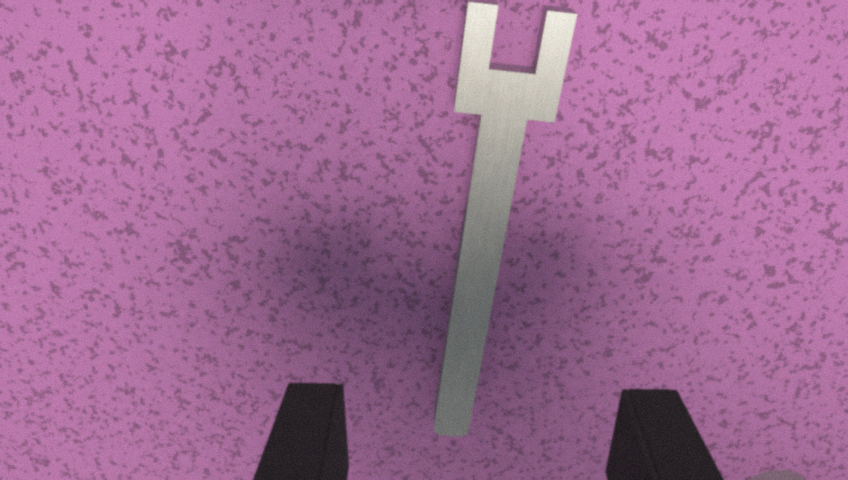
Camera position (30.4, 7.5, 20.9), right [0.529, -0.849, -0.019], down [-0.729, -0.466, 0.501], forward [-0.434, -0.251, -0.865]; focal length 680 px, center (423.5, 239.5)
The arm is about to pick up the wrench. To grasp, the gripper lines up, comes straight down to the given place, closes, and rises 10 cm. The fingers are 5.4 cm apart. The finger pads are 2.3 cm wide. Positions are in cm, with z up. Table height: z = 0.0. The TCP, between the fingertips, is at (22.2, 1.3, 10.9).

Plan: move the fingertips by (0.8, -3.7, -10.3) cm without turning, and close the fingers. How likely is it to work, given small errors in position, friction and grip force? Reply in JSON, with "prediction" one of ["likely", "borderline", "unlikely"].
{"prediction": "unlikely"}

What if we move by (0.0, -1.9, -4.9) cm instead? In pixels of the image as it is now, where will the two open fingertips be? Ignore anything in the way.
(427, 320) and (626, 323)

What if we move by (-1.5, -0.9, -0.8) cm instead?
(355, 455) and (594, 460)
